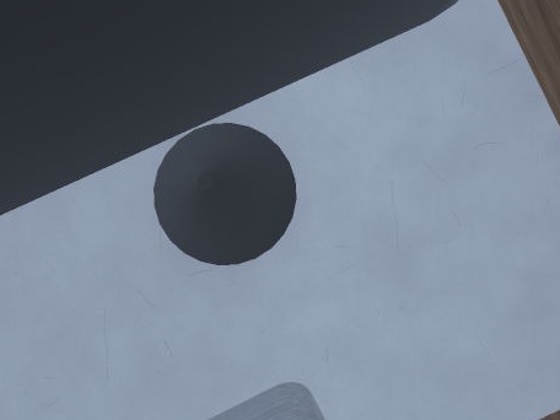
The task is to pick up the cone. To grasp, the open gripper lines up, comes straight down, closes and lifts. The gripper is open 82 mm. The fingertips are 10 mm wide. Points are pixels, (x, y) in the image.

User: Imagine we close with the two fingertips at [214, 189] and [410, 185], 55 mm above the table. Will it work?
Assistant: No
